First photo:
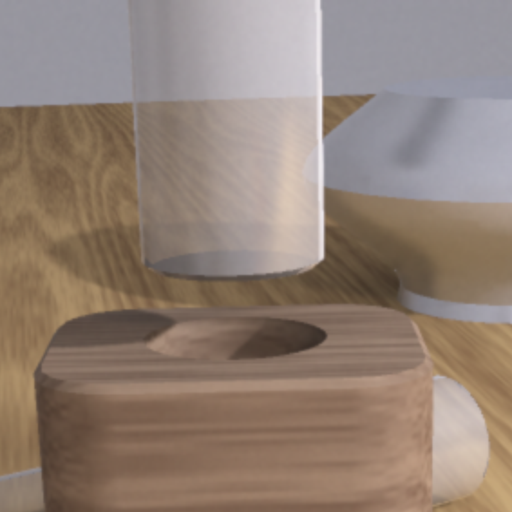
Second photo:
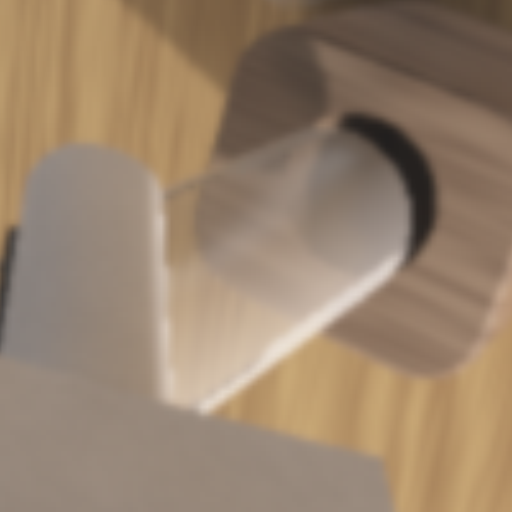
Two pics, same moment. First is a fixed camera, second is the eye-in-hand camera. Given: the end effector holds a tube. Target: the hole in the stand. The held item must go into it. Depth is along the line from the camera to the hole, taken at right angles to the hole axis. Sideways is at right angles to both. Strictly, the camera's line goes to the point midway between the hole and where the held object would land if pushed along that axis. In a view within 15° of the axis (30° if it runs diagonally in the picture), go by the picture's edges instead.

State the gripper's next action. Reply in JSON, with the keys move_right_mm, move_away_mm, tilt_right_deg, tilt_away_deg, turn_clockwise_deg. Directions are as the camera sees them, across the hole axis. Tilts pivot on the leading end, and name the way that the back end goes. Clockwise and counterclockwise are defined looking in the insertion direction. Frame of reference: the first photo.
{"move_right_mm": 0.0, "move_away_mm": 0.0, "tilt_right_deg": 0, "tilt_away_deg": 0, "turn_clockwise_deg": 0}
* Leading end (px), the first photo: (233, 265)
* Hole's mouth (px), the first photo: (235, 337)
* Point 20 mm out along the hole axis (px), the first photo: (230, 187)
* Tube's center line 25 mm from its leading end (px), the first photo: (226, 69)
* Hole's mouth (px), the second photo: (359, 196)
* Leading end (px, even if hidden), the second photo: (332, 211)
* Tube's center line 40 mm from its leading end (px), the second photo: (188, 293)
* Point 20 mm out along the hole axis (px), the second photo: (301, 229)
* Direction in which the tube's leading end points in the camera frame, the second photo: [0.53, -0.15, 0.83]
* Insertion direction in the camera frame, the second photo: [0.53, -0.15, 0.83]
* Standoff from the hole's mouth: 9.8 mm
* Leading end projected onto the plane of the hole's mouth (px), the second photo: (359, 195)
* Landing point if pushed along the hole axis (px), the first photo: (235, 337)
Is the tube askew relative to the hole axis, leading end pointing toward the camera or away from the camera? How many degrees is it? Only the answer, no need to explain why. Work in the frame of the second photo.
0°
